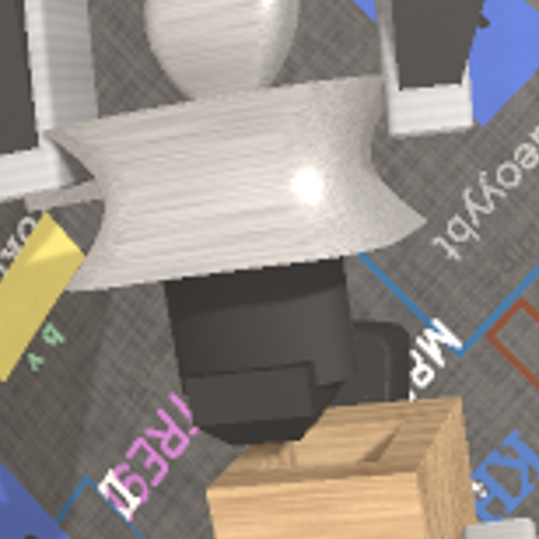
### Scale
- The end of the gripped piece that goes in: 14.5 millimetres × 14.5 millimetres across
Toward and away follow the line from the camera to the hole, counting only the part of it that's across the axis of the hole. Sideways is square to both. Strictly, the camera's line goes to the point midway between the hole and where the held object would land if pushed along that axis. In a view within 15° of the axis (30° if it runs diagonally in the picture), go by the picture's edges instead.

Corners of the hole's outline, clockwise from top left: (292, 430), (405, 421), (378, 461), (254, 471)
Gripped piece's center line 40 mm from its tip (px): (228, 82)
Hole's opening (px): (332, 445)
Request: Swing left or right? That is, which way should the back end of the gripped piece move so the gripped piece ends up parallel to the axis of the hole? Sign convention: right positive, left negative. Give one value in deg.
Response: 0.1
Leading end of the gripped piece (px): (277, 432)
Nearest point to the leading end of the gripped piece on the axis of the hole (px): (328, 423)
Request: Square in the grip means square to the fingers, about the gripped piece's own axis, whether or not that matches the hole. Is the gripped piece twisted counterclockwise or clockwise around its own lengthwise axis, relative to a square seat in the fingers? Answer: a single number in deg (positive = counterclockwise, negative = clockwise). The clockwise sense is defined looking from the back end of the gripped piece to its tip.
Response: -11.0
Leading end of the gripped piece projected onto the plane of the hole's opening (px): (281, 454)
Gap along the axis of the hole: 2.7 mm
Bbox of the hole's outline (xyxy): [254, 421, 405, 471]
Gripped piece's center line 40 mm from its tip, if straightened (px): (229, 82)
